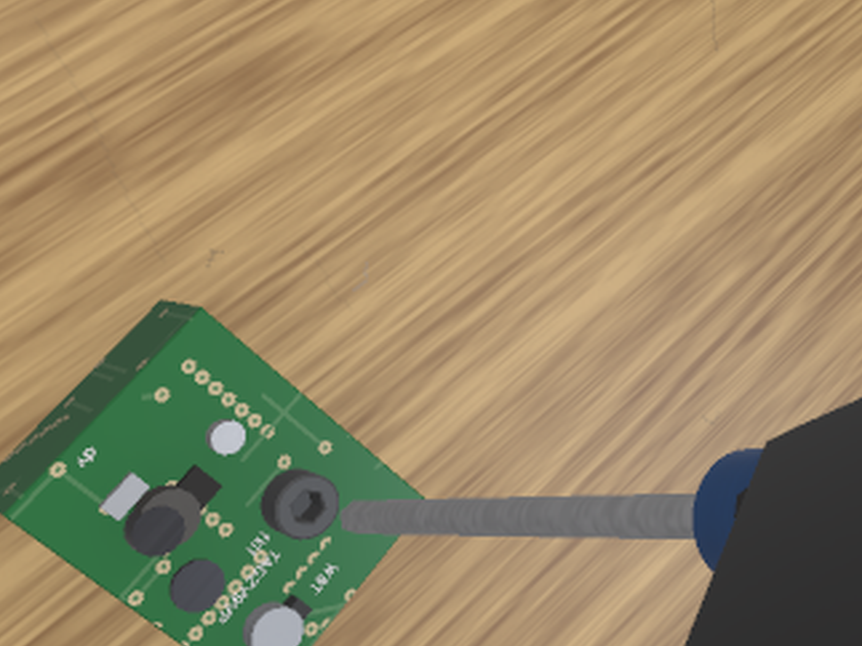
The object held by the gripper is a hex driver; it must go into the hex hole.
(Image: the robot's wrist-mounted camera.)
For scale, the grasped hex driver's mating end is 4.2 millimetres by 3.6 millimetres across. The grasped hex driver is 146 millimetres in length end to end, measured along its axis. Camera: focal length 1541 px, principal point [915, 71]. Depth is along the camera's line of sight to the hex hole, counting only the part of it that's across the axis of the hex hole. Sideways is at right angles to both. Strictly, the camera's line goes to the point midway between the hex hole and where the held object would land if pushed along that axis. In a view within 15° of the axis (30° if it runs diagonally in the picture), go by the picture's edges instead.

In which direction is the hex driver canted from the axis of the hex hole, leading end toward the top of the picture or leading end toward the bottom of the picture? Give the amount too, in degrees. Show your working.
Leading end at [353, 517]
50 mm back along its center line: [547, 516]
If it were straight, that would be at [535, 592]
The difference has a component of 74.6 px toward the top of the picture
At about 10.24 px/mm, that's 74.6 / 10.24 = 7.3 mm
Its back end leans asin(7.3 / 50) = 8° that way, so its leading end points toward the bottom of the picture
Answer: 8° down
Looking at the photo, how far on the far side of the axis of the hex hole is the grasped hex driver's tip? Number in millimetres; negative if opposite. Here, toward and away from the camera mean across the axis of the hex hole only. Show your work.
Leading end at [353, 517], hex hole at [308, 507]
Gap along the axis ≈ 14.3 mm
Pushed straight in, it lands at [314, 500]
Its miss has a component of 1.9 px further from the camera
Scale that way ≈ 7.03 px/mm
Offset = 1.9 / 7.03 = 0.3 mm
Answer: 0.3
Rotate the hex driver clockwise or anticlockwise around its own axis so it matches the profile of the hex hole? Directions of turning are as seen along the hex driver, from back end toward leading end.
Anticlockwise
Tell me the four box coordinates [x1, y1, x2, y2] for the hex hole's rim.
[292, 492, 324, 522]
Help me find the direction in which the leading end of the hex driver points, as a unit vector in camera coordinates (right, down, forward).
[-0.67, 0.21, 0.71]
